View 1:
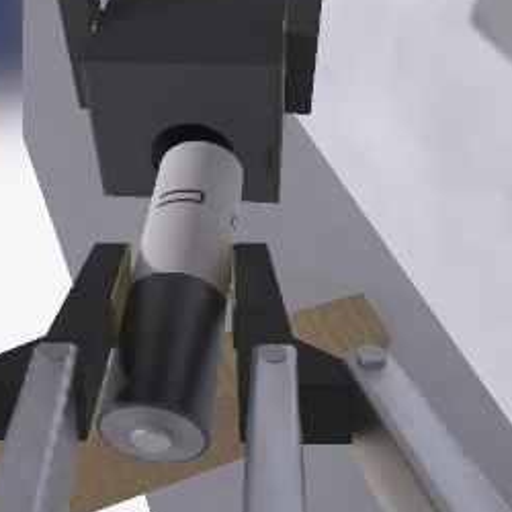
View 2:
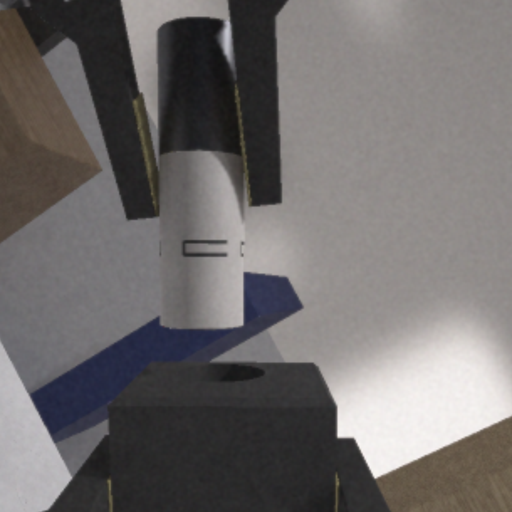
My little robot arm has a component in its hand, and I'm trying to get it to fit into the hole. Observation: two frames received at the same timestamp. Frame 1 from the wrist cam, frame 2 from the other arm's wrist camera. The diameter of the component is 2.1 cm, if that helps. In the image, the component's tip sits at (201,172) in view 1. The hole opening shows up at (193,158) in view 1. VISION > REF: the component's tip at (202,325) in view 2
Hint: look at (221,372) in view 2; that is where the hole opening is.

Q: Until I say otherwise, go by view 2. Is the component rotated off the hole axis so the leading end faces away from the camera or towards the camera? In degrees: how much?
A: 1° towards

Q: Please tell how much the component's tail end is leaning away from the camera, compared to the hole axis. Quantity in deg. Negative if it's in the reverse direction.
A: 1

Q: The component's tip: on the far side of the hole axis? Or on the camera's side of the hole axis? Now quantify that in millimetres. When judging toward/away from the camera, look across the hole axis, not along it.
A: 6.7 mm to the camera's side

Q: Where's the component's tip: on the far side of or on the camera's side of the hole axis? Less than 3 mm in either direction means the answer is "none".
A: camera's side
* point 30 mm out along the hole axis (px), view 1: (177,238)
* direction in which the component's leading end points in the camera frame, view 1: [0.13, -0.63, 0.77]
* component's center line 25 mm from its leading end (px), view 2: (201,225)
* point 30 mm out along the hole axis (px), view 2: (220,260)
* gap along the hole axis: 13.6 mm
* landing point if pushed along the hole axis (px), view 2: (202,377)
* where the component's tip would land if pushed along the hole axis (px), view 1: (207,138)

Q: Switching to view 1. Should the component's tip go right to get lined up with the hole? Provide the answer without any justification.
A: no

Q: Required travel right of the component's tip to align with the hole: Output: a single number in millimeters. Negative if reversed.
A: -2.8
